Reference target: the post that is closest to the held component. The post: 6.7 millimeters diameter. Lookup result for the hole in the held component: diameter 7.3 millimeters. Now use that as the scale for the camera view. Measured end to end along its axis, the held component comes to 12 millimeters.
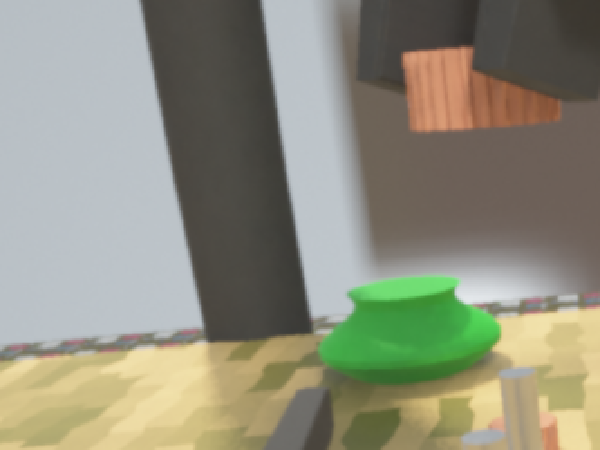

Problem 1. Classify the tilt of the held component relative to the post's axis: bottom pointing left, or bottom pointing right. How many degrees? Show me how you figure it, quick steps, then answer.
Bottom at (486, 124)
10 mm back along its center line: (480, 60)
If it were straight, that would be at (479, 60)
The difference has a component of 1.4 px right
At about 6.12 px/mm, that's 1.4 / 6.12 = 0.2 mm
Its tail end leans asin(0.2 / 10) = 1° that way, so its bottom points left
So: 1° left
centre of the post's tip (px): (516, 372)
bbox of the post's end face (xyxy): [498, 367, 535, 377]

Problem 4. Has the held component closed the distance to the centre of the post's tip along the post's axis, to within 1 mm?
no
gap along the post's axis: 42.7 mm
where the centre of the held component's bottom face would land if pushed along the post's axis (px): (513, 371)
